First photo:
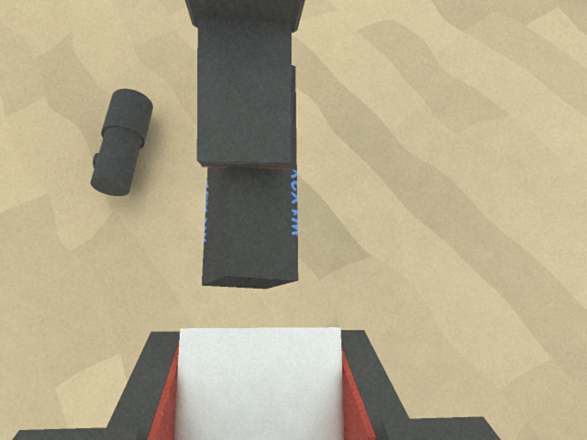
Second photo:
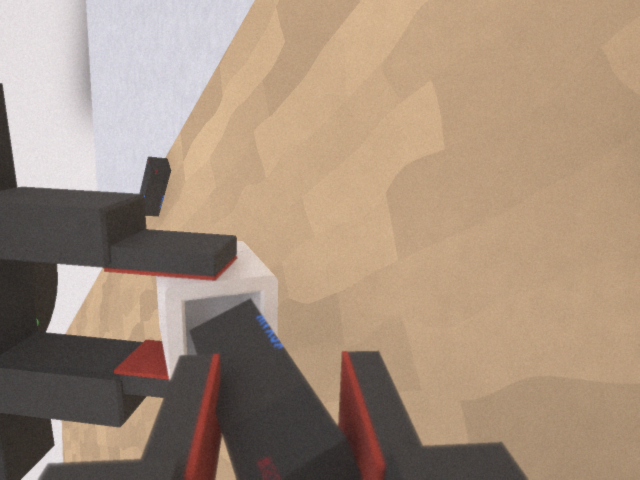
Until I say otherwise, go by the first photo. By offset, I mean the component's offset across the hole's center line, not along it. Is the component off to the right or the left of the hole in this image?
The left
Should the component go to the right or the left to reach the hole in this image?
The right
